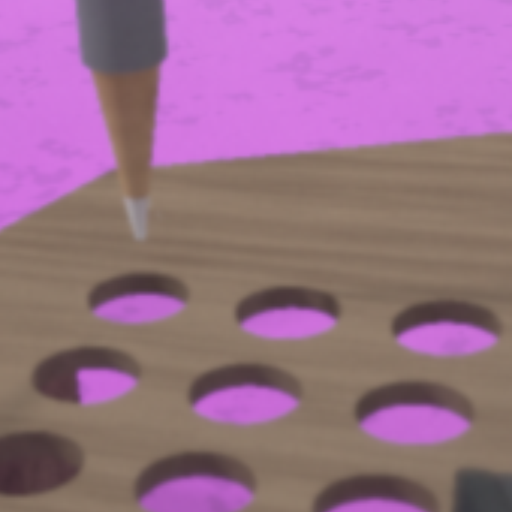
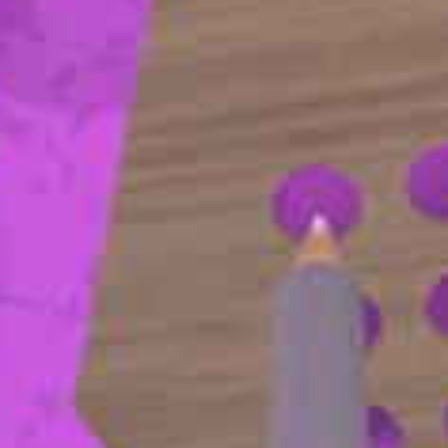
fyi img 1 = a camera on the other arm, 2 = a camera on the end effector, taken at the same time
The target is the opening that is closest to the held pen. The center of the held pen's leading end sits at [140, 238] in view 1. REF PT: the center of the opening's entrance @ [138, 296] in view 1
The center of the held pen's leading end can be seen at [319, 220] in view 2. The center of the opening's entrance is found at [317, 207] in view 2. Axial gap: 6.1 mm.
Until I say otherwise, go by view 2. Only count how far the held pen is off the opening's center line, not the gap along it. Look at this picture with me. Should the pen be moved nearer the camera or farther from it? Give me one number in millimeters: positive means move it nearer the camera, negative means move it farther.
-1.0 mm
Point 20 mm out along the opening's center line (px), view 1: [122, 114]
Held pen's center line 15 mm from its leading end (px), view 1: [128, 100]
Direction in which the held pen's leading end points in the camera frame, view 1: [0.10, 0.92, 0.38]
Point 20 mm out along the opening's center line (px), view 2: [316, 282]
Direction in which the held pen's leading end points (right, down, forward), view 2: [0.00, -0.39, 0.92]
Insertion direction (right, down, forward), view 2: [0.00, -0.38, 0.92]
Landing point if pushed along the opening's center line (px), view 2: [319, 199]
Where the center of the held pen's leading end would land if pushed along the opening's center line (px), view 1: [145, 292]
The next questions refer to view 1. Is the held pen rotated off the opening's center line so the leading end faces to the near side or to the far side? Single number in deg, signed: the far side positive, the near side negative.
0
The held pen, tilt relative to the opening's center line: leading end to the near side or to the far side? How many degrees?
0 degrees
